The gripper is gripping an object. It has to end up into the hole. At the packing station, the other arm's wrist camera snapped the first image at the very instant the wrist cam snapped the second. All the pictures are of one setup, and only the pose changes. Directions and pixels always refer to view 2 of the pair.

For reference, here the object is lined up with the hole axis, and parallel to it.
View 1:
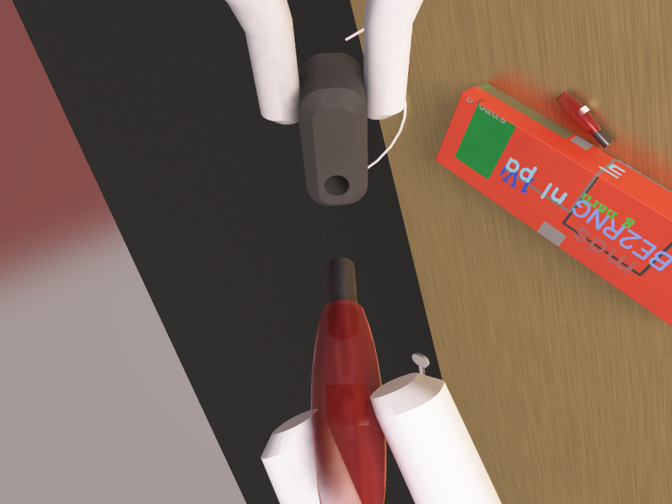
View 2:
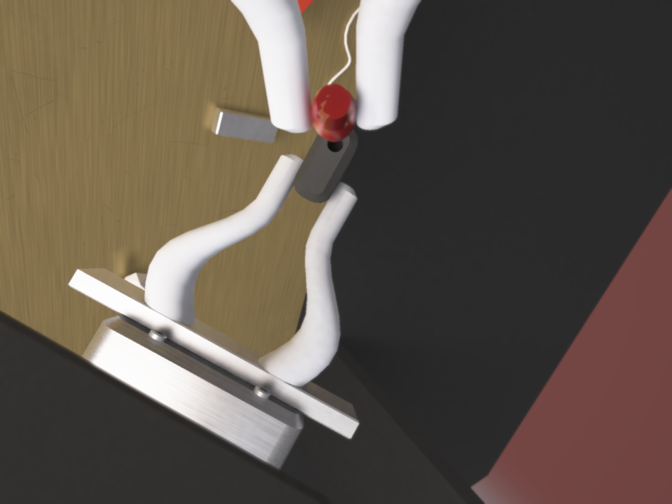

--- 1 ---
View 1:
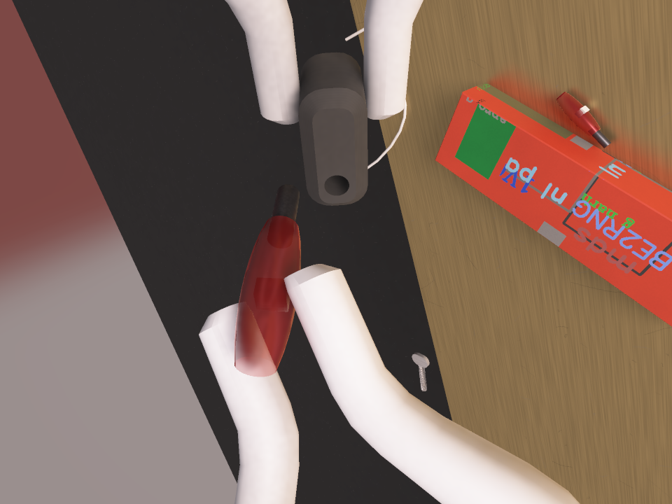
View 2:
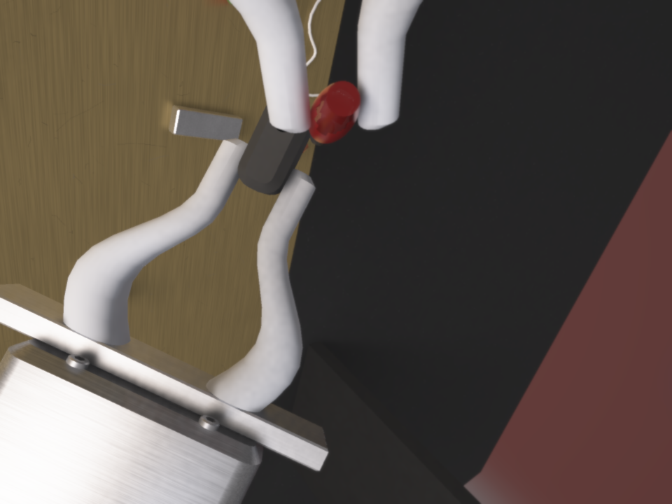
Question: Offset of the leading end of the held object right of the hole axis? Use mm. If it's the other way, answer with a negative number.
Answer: +8.6

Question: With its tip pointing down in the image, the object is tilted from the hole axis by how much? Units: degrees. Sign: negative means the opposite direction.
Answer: +2

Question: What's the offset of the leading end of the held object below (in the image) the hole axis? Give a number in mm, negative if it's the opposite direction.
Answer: +3.5
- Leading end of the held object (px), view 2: (318, 136)
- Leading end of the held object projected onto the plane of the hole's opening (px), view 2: (318, 137)

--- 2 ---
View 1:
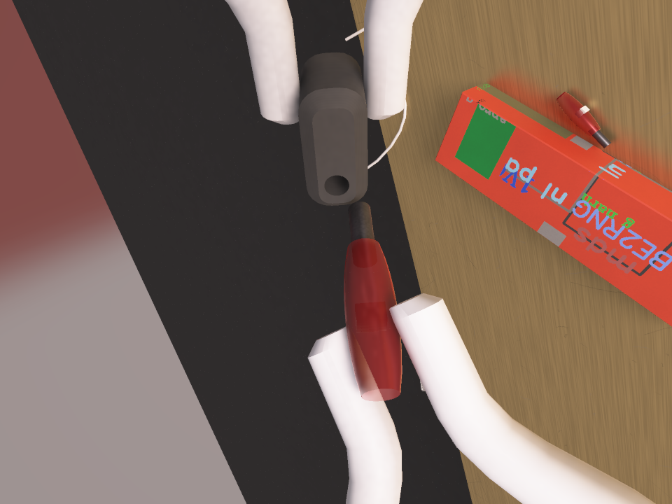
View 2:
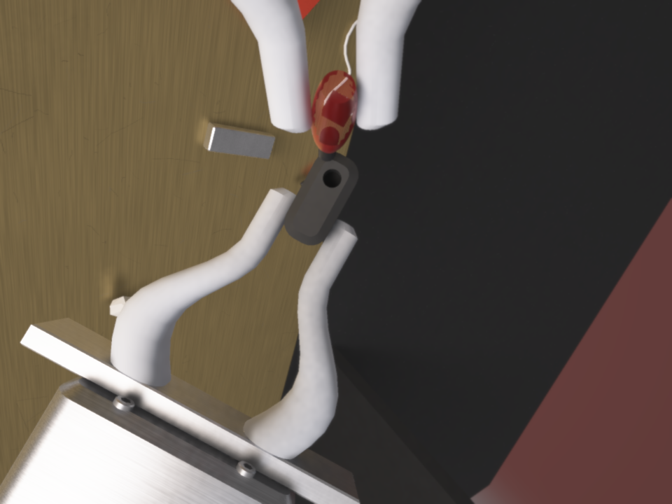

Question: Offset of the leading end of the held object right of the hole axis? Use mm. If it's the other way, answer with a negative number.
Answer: -1.3

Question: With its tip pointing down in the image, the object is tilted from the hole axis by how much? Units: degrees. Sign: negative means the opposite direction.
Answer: +11

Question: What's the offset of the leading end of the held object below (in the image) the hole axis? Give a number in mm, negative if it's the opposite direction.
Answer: -6.1
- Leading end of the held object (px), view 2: (326, 153)
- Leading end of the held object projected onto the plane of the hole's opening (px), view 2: (327, 153)

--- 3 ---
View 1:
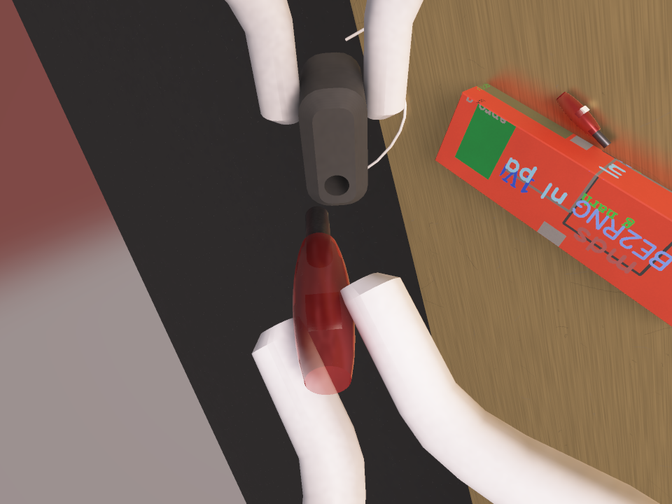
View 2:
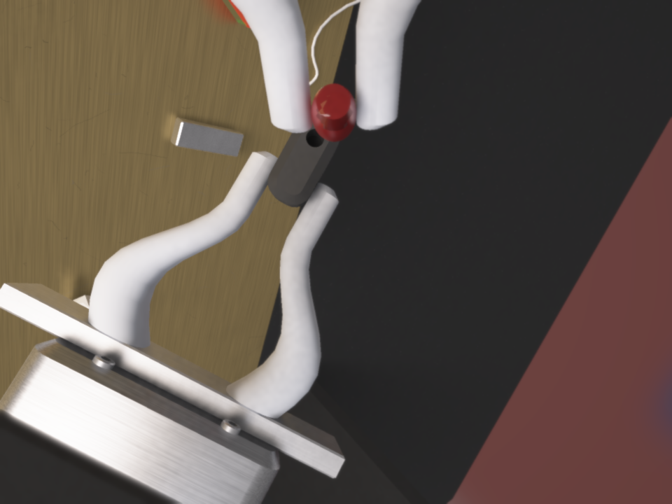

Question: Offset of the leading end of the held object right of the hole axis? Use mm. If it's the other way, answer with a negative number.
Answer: +4.7

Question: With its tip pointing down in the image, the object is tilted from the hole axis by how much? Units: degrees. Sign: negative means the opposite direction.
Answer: -3

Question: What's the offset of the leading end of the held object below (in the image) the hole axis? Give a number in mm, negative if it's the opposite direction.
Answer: -0.3
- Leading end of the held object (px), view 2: (334, 133)
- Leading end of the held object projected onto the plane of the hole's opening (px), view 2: (333, 137)

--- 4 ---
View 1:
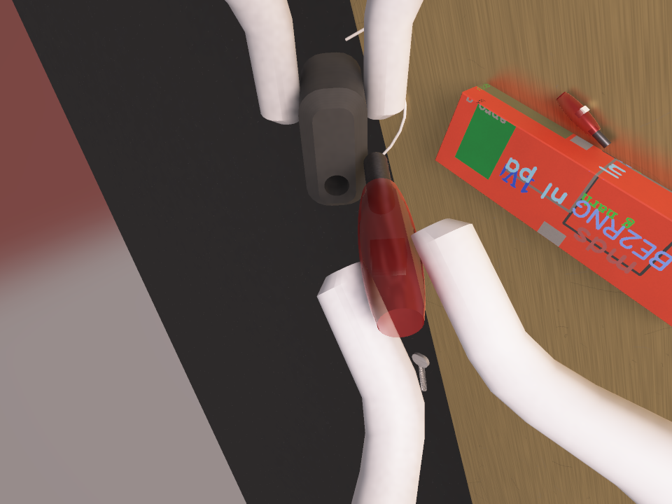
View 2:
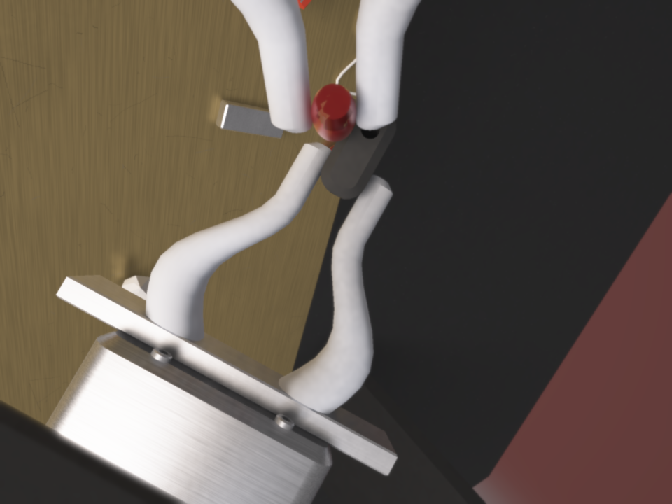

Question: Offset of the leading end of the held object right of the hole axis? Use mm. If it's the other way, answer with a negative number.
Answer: -8.9

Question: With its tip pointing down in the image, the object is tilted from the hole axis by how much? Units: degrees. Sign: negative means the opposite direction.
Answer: 0

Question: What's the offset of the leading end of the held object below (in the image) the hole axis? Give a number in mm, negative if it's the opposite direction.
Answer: +1.0
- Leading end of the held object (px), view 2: (334, 133)
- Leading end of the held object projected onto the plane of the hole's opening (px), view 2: (334, 133)
